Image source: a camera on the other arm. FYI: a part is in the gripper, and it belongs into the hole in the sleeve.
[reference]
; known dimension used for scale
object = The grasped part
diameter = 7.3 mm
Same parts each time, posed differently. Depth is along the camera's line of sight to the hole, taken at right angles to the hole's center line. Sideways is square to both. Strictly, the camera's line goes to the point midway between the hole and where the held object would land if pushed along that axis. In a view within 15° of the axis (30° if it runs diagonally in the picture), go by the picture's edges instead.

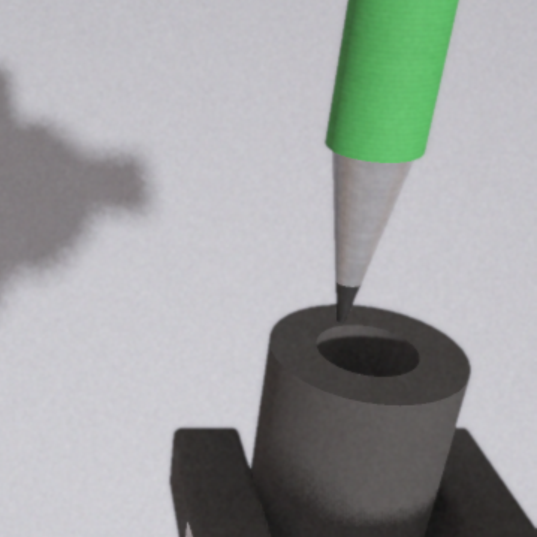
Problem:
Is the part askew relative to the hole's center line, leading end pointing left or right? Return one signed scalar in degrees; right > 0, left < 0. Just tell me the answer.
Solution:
0
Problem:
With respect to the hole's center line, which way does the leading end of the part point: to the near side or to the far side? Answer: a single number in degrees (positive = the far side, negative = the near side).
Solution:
0
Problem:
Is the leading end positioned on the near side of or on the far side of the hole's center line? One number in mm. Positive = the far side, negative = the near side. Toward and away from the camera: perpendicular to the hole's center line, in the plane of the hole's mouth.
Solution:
0
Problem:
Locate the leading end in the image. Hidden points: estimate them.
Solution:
[340, 320]

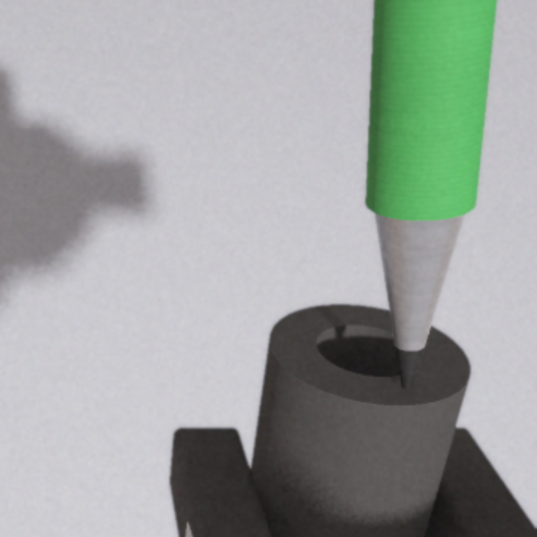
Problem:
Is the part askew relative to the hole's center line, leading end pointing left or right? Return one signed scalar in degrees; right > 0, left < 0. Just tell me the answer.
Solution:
8
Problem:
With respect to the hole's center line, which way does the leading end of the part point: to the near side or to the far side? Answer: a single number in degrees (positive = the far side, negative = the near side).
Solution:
0
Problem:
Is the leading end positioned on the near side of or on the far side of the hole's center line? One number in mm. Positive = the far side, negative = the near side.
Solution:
-5
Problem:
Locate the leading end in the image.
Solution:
[406, 386]

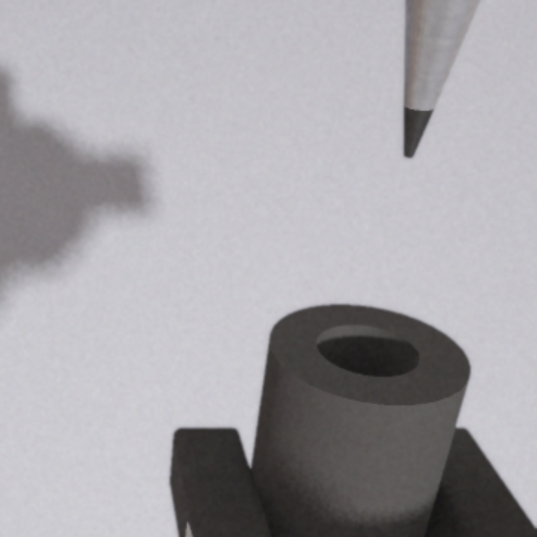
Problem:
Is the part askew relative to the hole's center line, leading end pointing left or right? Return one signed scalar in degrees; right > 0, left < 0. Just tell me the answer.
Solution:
0
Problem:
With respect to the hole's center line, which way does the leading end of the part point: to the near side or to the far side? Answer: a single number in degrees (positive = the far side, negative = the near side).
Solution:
0
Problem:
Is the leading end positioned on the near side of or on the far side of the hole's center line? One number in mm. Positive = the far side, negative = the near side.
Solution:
0
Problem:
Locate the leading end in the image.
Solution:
[408, 156]

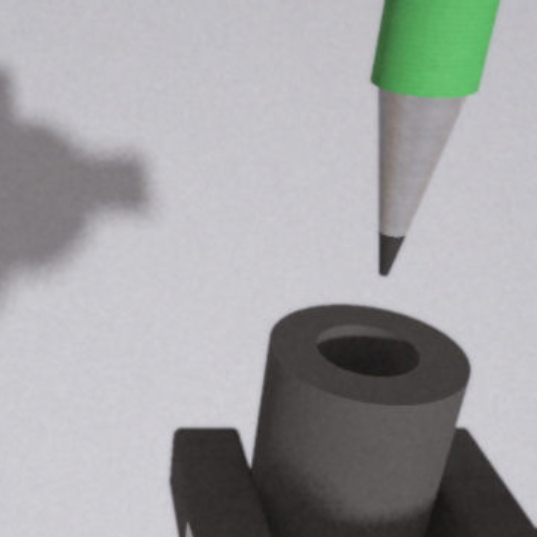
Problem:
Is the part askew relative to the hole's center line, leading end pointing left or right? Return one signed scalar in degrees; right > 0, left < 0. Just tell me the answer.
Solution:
0
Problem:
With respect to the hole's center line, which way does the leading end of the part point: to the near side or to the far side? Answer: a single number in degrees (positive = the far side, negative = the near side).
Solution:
0
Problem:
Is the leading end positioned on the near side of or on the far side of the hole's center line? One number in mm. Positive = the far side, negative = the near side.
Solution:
0
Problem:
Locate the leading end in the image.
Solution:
[383, 274]

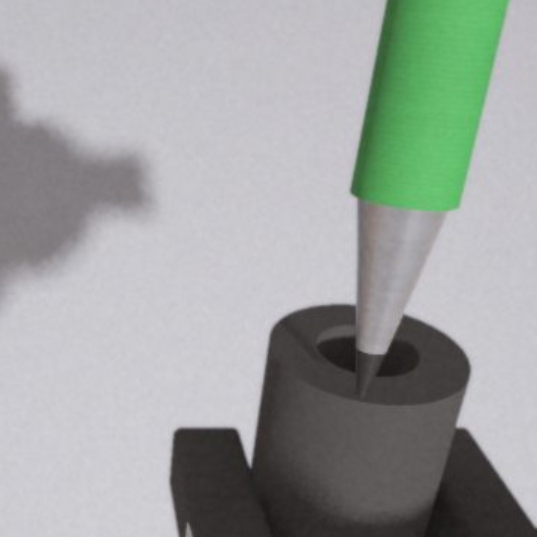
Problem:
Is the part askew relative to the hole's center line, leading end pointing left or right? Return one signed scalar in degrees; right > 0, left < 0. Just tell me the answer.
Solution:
0
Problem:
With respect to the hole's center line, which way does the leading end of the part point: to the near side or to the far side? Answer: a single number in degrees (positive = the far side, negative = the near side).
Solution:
-10
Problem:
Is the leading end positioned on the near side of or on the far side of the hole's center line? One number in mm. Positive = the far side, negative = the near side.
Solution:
-8
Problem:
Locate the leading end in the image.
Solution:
[361, 394]

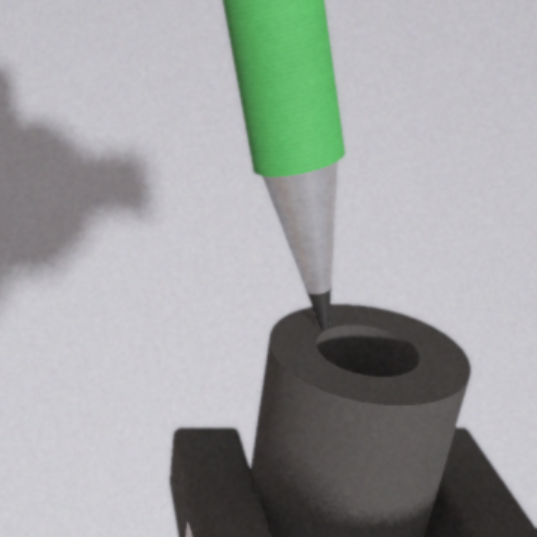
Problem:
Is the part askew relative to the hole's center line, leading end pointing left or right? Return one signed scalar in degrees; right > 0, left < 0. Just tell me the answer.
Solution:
17
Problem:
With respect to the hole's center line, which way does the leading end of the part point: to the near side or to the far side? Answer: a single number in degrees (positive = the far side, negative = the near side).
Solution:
-1
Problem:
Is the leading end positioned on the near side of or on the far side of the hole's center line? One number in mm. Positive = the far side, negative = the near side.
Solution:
2
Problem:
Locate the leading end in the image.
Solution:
[324, 327]

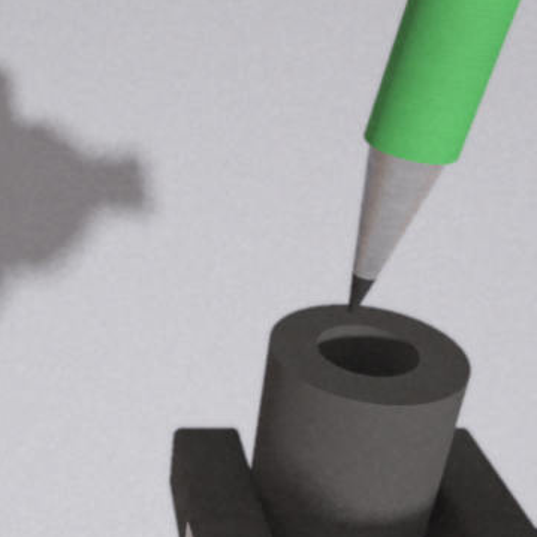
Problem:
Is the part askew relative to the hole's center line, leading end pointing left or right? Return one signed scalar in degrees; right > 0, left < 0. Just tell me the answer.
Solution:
-7
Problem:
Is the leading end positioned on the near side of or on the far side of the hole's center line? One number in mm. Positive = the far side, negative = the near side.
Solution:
3
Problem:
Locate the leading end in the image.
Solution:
[351, 311]

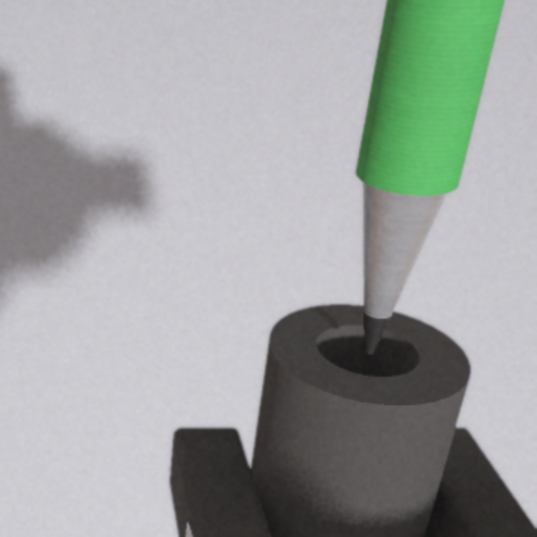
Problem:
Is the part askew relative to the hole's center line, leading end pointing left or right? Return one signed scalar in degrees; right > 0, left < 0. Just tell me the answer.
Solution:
0
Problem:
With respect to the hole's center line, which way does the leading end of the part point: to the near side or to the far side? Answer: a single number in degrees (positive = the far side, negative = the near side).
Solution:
0
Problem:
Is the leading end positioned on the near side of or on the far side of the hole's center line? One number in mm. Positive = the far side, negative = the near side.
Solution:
-1
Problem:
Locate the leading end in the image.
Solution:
[368, 352]
